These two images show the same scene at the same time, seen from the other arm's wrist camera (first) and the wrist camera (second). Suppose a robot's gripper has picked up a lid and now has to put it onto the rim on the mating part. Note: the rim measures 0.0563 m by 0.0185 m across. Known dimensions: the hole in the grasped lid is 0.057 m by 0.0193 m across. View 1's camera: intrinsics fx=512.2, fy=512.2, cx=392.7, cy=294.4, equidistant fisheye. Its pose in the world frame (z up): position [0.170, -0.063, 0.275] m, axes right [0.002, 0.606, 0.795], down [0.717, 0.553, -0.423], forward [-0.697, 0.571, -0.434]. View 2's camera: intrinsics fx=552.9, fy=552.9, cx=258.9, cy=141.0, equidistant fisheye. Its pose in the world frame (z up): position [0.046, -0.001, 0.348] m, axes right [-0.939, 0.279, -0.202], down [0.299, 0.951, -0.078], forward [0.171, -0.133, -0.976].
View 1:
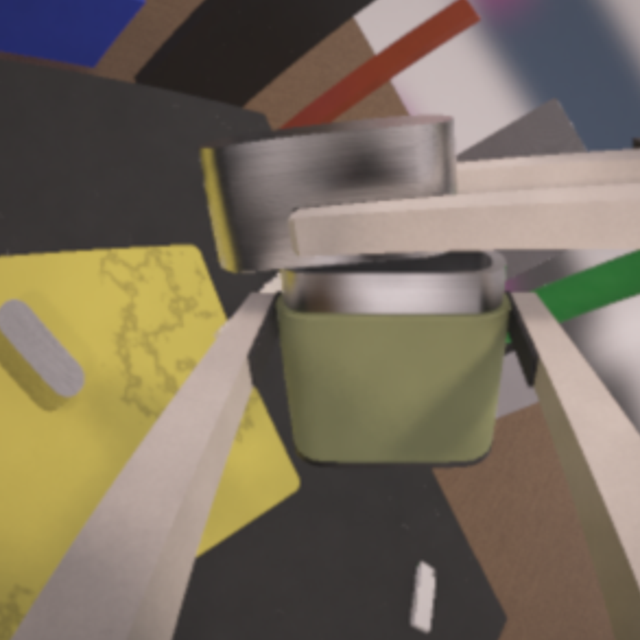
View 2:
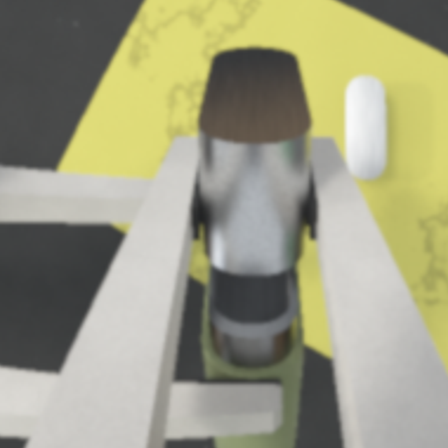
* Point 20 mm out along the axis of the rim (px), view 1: [393, 179]
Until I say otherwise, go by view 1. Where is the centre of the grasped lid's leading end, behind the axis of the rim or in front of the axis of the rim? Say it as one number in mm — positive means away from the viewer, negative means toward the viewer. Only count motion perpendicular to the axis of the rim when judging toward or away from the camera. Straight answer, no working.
1.2
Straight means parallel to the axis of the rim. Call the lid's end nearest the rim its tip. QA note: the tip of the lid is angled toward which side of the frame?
Right
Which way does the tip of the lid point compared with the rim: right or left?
Right
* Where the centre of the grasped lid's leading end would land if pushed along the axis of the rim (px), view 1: [338, 258]
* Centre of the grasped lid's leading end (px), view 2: [254, 197]
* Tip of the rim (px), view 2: [252, 242]
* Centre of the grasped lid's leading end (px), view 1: [337, 248]
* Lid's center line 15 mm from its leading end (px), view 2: [254, 143]
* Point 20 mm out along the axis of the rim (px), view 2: [251, 170]
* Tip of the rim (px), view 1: [393, 258]
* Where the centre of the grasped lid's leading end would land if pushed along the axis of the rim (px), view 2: [254, 206]
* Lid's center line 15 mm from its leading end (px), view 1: [330, 189]
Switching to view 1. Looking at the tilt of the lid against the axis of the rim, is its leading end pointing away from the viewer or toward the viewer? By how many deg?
1° toward
